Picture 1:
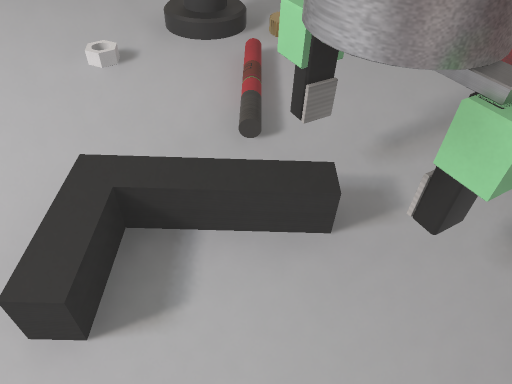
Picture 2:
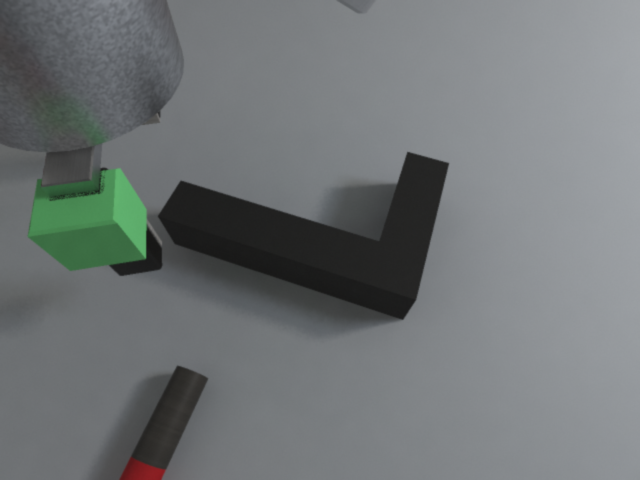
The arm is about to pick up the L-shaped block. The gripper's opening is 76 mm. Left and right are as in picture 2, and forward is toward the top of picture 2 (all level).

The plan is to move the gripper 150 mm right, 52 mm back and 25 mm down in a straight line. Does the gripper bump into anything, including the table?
Yes
